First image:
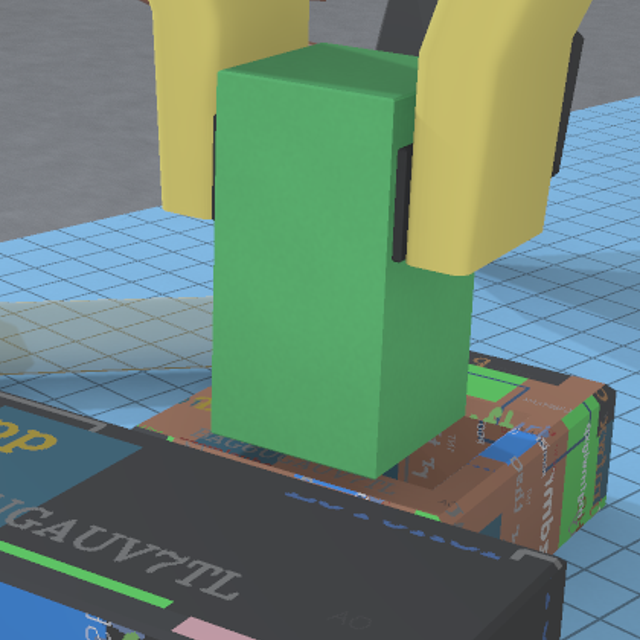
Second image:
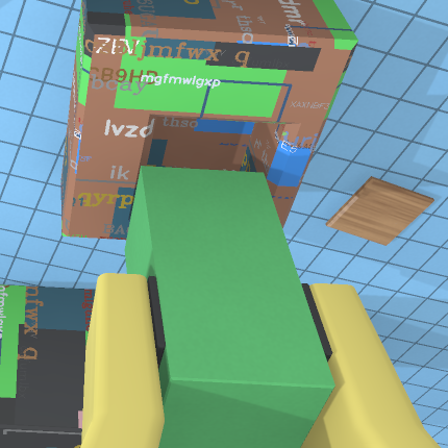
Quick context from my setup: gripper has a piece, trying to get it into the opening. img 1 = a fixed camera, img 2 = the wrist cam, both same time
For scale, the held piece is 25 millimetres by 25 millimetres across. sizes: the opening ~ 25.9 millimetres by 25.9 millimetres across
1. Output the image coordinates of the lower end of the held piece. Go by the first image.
(340, 425)
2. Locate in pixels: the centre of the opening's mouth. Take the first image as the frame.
(388, 423)
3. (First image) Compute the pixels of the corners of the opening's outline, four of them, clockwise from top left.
(259, 432), (355, 374), (513, 415), (426, 480)
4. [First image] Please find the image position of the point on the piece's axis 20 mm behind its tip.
(346, 285)
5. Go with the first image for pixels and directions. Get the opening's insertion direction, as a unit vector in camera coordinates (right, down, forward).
[-0.04, 0.95, 0.32]
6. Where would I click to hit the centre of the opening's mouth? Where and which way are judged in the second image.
(209, 174)
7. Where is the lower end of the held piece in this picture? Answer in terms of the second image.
(190, 211)
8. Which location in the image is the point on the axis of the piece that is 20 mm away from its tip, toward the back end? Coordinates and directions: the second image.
(205, 285)
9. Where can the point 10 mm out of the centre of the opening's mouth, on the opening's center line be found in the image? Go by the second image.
(217, 208)
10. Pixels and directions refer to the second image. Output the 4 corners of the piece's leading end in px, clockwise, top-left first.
(140, 164), (263, 171), (235, 254), (124, 248)
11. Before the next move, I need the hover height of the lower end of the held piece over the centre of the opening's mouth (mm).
2.2
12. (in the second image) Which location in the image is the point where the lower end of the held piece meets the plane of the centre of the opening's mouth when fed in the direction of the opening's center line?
(188, 204)
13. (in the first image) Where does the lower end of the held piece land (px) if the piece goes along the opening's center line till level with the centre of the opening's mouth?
(339, 440)
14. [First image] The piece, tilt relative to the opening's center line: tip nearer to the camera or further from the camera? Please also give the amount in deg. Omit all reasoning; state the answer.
0°
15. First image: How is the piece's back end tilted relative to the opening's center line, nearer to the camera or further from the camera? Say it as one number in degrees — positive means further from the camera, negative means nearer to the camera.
0
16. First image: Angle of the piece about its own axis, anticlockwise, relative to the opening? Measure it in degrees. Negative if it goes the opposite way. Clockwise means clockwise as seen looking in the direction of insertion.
0
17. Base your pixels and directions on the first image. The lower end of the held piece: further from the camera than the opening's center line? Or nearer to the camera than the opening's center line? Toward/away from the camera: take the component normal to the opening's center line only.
Nearer
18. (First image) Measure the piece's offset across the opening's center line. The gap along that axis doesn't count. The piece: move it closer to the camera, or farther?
Farther
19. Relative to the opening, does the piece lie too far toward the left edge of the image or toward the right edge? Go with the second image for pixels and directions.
It lies too far toward the left edge.
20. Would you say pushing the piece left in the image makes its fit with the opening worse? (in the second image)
Yes
